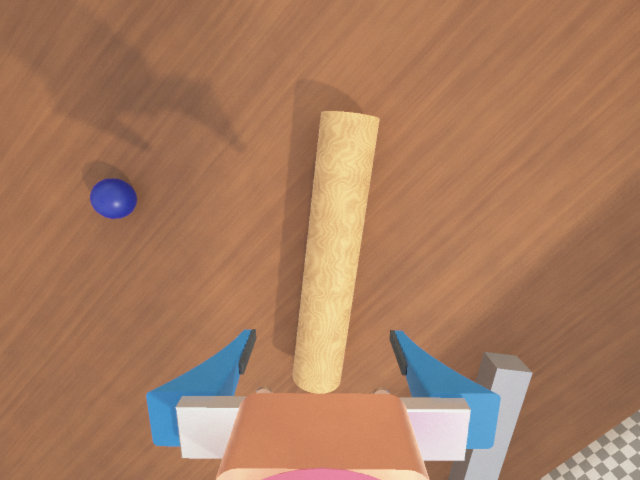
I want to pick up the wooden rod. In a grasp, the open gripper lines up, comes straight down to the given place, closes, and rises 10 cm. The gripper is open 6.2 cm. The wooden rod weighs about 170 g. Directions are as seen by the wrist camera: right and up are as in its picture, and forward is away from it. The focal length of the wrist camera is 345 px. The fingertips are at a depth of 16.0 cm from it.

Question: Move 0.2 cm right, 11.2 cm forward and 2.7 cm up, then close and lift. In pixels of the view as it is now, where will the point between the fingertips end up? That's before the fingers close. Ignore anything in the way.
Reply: [324, 260]

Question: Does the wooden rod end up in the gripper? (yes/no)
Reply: yes

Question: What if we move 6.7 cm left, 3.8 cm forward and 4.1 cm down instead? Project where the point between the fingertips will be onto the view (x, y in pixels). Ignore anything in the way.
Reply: [206, 387]

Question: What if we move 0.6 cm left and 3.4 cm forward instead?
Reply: [310, 317]

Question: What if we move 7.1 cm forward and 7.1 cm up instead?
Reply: [321, 199]

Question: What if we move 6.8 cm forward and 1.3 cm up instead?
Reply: [322, 286]
